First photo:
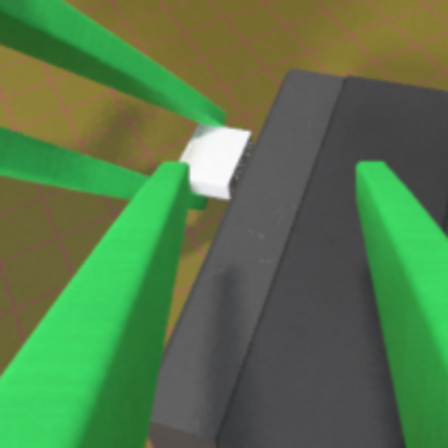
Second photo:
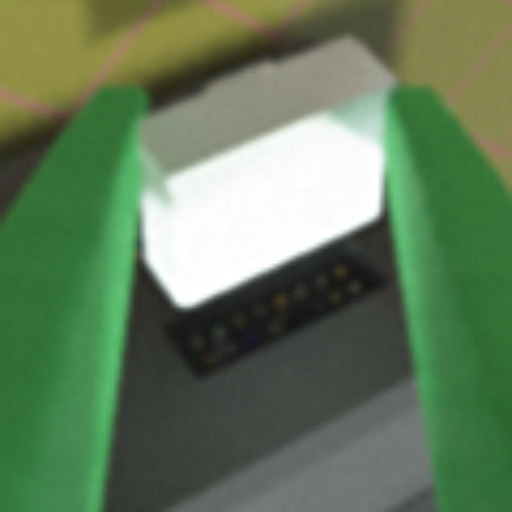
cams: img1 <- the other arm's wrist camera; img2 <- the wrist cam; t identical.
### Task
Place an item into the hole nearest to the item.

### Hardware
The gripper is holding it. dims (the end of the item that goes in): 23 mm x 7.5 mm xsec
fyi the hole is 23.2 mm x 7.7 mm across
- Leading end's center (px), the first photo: (241,165)
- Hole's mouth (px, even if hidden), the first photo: (263,163)
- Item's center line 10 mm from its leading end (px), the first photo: (211,160)
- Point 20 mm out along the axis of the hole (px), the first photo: (203,151)
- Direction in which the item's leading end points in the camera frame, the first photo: [0.95, 0.14, -0.28]
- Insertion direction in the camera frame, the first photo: [0.95, 0.17, -0.26]
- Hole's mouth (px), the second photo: (278,304)
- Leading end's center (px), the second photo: (264,235)
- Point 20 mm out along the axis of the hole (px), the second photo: (284,168)
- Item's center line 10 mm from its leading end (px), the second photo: (264,163)
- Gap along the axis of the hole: 7.7 mm
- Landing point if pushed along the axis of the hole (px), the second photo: (262,284)
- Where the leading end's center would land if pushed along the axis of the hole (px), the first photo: (264,169)
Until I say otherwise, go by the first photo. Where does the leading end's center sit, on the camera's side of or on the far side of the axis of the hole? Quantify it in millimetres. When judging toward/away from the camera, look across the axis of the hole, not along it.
2.3 mm to the far side
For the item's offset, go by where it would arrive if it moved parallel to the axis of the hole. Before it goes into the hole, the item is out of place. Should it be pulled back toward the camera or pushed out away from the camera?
Pulled back
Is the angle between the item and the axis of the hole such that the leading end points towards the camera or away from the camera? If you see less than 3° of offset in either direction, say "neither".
neither
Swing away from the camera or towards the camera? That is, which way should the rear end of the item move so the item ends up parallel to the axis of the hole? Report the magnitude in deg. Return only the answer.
2° towards
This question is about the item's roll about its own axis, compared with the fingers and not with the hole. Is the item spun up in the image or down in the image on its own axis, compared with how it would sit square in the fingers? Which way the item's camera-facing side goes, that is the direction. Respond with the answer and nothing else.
Up
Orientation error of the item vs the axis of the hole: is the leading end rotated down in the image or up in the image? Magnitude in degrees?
1° up
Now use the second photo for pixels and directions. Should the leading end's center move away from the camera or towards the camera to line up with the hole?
Towards
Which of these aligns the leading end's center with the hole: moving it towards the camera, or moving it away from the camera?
Towards
